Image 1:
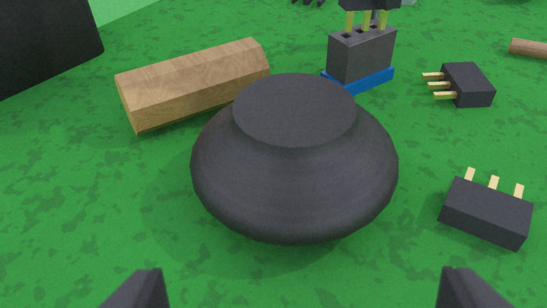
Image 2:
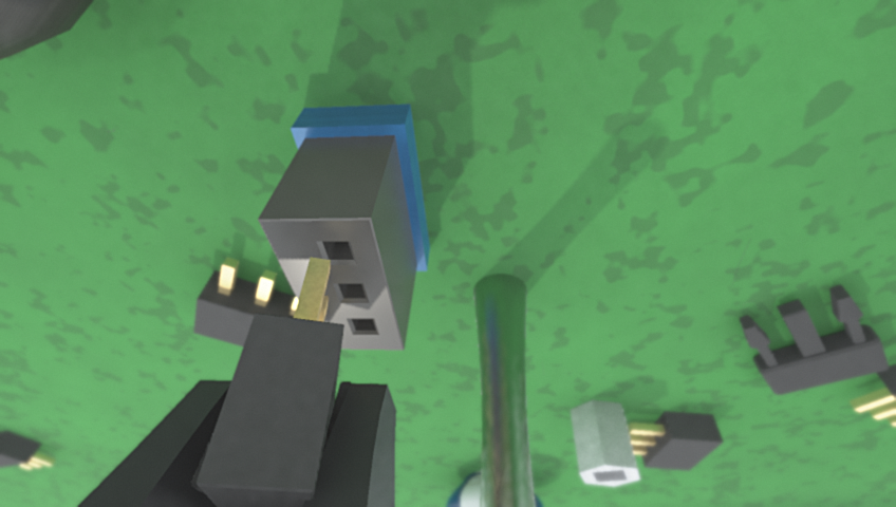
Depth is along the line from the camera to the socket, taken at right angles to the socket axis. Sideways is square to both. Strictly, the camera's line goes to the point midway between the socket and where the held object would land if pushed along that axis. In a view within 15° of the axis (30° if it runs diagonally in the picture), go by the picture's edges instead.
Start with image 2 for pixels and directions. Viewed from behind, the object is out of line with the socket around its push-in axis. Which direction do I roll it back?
Counterclockwise
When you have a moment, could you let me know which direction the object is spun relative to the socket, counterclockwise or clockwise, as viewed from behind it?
Clockwise
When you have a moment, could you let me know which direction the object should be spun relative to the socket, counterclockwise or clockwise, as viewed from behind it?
Counterclockwise
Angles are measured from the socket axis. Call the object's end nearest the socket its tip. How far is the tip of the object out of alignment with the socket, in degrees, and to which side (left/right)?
5 degrees, left
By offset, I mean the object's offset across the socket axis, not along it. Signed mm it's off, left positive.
6.0 mm
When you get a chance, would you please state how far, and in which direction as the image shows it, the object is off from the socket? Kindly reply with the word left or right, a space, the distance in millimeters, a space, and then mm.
left 6.0 mm
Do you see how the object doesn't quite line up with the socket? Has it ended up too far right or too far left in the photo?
It's ended up too far left.
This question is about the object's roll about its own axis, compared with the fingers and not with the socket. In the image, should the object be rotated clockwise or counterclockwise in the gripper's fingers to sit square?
counterclockwise
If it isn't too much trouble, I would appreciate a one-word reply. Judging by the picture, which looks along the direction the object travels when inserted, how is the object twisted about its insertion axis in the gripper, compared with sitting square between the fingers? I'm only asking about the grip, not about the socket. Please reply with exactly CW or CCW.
CW
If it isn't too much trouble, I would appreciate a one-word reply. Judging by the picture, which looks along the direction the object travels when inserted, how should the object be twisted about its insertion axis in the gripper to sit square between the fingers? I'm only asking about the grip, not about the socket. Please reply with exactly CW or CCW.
CCW
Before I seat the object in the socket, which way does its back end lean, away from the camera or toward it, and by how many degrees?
Away from the camera, by 4 degrees.
